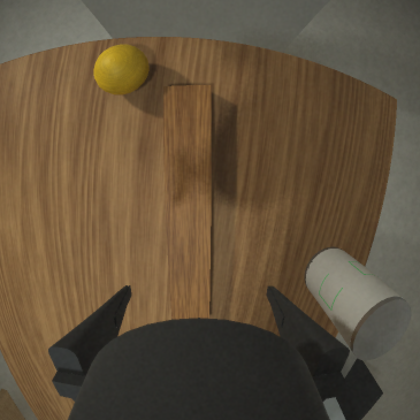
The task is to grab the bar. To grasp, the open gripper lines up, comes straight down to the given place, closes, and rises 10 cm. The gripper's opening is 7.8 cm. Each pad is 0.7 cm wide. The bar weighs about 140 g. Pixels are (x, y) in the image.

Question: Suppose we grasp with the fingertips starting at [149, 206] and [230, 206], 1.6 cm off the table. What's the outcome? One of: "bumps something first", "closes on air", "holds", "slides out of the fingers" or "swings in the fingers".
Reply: holds
